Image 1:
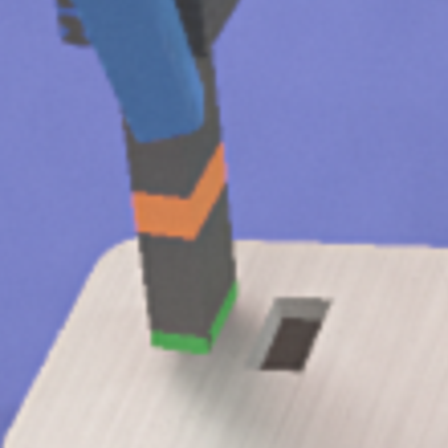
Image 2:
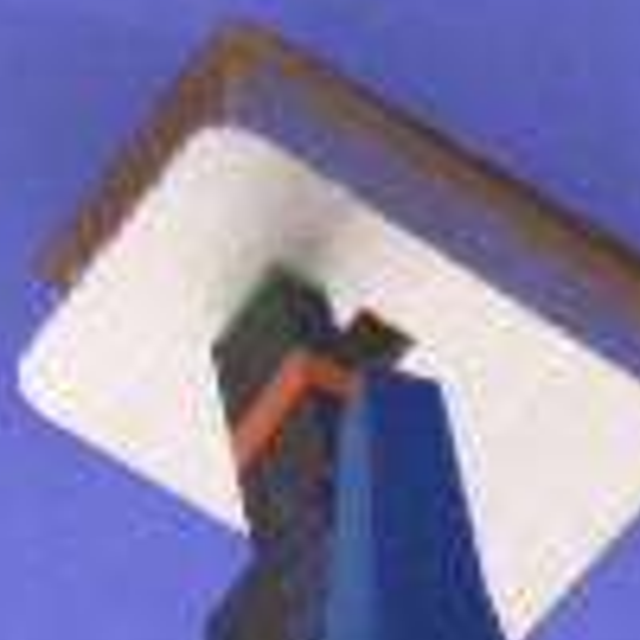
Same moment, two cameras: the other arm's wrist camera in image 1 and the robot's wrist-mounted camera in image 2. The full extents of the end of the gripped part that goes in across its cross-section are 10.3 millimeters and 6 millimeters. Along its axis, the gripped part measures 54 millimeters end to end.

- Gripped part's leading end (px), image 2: (267, 317)

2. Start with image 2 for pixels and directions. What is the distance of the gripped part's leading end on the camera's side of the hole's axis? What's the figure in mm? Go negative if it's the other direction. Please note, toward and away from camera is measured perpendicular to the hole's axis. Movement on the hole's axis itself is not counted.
6

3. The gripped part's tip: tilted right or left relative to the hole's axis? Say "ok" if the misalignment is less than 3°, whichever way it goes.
Left

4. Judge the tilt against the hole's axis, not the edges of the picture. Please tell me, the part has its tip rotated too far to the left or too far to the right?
Too far to the left.
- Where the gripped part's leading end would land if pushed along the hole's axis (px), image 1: (199, 329)
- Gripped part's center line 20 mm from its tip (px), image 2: (301, 444)
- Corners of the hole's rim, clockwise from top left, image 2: (362, 305), (418, 340), (349, 420), (294, 386)
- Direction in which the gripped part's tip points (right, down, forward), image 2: [-0.20, -0.31, 0.93]
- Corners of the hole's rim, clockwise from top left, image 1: (275, 296), (333, 298), (302, 372), (243, 368)

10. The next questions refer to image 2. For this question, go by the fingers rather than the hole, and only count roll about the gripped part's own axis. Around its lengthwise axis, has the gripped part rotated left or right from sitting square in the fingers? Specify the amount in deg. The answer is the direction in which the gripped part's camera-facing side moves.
18° right
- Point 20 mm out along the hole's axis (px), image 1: (242, 185)
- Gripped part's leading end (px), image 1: (195, 320)
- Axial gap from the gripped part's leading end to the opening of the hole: 1 mm
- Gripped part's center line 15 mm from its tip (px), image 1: (181, 203)
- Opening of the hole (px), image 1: (288, 333)
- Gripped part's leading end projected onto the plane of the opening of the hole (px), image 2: (268, 310)
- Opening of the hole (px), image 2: (356, 363)
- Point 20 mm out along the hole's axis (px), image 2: (359, 498)

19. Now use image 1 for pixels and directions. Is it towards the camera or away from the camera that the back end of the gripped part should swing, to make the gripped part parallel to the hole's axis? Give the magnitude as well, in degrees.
2° towards

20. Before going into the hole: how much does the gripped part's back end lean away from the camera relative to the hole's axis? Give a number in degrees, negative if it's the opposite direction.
2
